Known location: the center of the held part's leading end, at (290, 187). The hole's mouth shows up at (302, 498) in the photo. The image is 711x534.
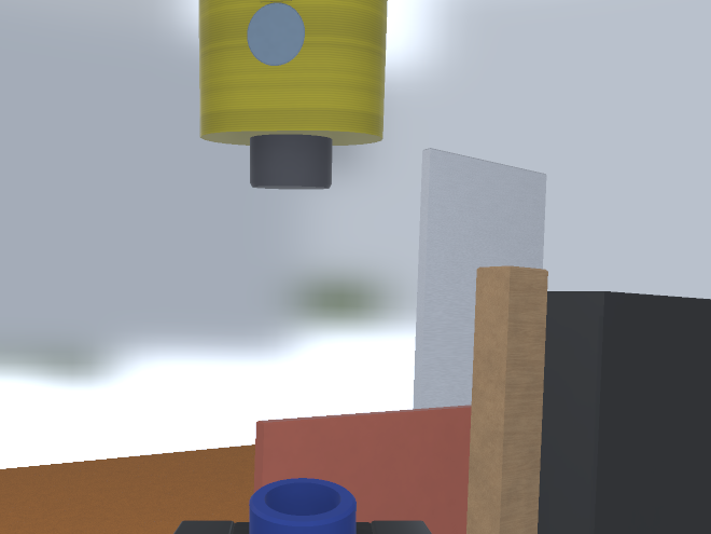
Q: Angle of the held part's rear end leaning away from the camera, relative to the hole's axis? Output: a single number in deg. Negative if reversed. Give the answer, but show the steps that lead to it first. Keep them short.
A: If it were straight, the held part would be seen about 92° from end-on
It's seen about 92° from end-on
Its rear end leans 92 - 92 = 0°
So: 0

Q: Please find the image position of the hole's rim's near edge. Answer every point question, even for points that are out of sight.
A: (303, 515)

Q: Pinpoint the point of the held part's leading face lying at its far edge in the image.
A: (291, 189)

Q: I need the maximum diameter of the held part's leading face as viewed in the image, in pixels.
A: 77 px

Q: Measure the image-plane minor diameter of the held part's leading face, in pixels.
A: 3 px

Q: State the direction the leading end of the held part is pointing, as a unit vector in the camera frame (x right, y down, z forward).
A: [-0.01, 0.99, 0.16]

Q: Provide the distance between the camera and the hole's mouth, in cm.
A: 8.2 cm

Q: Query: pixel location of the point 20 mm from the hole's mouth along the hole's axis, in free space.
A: (302, 334)

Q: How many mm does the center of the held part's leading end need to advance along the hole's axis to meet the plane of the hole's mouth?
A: 36.5 mm

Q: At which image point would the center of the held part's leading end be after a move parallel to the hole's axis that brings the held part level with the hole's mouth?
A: (291, 499)

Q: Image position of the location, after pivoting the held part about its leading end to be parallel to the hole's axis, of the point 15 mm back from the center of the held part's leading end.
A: (290, 43)
